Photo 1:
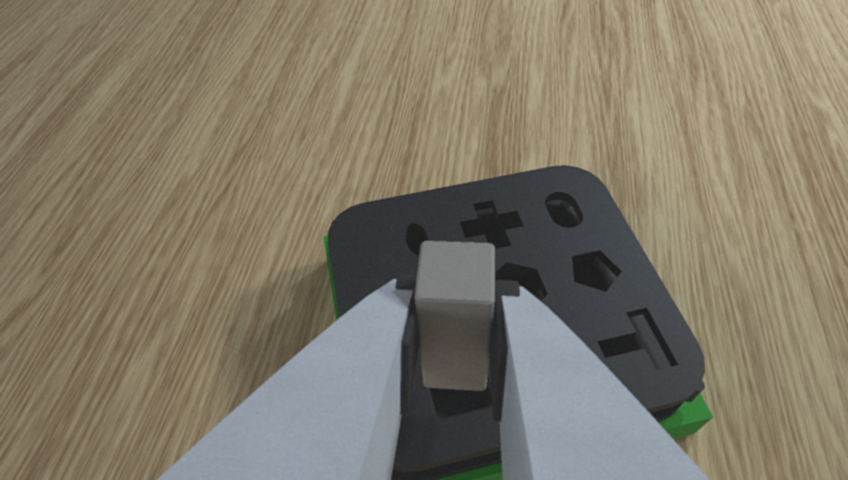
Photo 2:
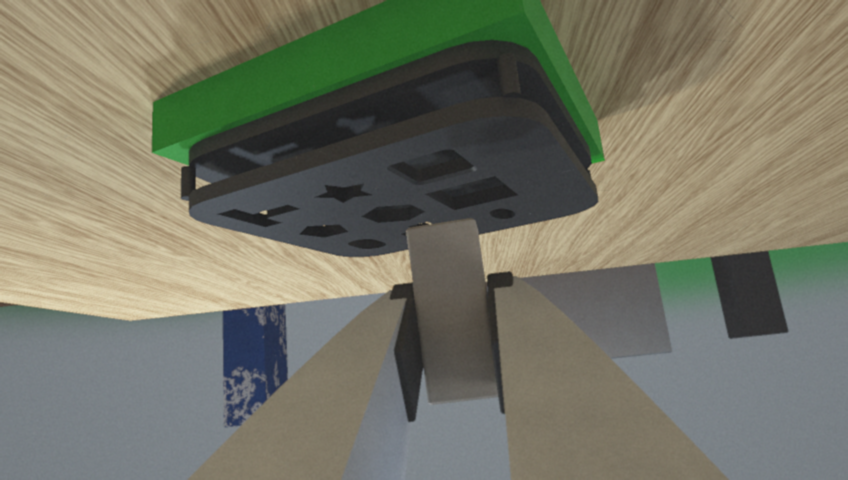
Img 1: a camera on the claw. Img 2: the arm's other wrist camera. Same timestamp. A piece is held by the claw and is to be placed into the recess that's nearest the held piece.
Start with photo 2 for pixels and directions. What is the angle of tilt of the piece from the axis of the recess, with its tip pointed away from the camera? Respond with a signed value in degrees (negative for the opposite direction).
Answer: -4

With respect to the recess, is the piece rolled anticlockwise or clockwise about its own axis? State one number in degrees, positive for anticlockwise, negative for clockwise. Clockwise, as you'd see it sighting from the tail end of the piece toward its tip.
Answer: -18

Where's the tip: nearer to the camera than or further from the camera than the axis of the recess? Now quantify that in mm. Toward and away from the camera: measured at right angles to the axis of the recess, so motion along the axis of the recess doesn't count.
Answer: Nearer, 0.8 mm

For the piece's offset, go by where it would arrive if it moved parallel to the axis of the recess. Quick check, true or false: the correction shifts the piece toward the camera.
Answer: False

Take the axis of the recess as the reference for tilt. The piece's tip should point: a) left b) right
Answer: b

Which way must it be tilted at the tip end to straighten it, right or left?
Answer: right

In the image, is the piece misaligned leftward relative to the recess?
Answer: No

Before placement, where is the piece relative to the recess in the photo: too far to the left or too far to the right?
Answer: It's too far to the right.

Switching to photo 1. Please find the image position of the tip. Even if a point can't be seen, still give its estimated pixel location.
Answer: x=455, y=361

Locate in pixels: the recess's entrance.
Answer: x=458, y=383

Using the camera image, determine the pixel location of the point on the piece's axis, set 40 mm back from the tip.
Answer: x=455, y=291

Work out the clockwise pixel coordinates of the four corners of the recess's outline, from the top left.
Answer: x=423, y=363, x=477, y=351, x=494, y=404, x=437, y=418

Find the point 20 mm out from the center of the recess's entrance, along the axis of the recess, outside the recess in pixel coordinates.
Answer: x=459, y=359

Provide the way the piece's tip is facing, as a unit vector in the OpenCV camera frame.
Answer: [0.04, 0.65, 0.75]

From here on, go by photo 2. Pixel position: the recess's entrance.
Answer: x=433, y=168

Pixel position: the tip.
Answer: x=443, y=228

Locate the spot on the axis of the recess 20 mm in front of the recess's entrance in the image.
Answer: x=439, y=230

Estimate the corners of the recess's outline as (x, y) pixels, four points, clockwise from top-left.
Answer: x=387, y=167, x=449, y=149, x=476, y=169, x=418, y=185

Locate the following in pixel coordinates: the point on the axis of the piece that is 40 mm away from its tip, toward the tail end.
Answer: x=461, y=362

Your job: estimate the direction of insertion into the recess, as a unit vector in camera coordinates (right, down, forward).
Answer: [-0.10, -0.97, 0.24]

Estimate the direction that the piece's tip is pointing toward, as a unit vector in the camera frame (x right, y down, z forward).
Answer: [-0.13, -0.98, 0.17]

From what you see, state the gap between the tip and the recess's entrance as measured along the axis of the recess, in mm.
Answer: 19.9 mm

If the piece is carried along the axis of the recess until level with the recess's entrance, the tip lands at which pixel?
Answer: x=436, y=167

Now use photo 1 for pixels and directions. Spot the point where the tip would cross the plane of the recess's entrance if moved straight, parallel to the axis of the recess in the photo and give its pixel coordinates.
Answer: x=454, y=385

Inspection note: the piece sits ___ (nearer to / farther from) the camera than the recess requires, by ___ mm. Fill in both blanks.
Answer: Nearer to, 0.7 mm
